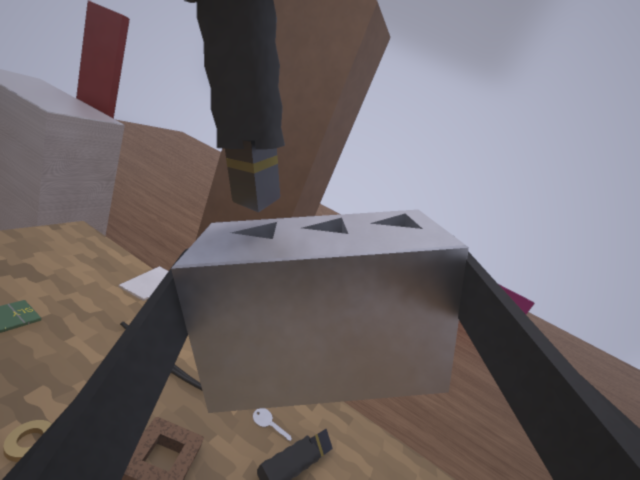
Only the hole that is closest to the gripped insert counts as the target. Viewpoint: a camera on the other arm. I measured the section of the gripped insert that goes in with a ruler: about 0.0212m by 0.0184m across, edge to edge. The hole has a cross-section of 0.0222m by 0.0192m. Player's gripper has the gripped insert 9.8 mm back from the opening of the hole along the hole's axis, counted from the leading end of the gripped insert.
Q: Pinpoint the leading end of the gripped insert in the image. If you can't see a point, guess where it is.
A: [257, 204]

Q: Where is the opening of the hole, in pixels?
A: [259, 230]

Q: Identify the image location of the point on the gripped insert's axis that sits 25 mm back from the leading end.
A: [250, 143]

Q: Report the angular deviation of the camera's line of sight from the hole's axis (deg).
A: 71

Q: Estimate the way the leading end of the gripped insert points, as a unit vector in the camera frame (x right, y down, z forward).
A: [0.02, 0.91, 0.40]

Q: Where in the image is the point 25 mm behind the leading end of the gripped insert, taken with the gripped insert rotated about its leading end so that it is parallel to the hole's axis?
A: [249, 143]

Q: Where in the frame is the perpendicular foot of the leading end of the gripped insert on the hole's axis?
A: [257, 208]

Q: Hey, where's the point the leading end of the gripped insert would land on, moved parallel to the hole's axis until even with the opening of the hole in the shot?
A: [260, 225]

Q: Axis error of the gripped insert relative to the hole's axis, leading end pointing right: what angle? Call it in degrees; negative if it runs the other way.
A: -1

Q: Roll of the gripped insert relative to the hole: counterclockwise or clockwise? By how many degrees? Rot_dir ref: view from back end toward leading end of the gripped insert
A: 20° clockwise

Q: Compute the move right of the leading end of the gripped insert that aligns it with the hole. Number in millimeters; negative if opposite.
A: -0.4

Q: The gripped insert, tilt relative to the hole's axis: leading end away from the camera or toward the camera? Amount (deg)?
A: 3° away

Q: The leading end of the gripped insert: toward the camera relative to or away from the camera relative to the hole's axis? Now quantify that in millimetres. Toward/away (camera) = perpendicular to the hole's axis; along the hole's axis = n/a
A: 7.0 mm away

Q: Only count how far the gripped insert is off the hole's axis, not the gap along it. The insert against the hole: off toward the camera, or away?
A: away
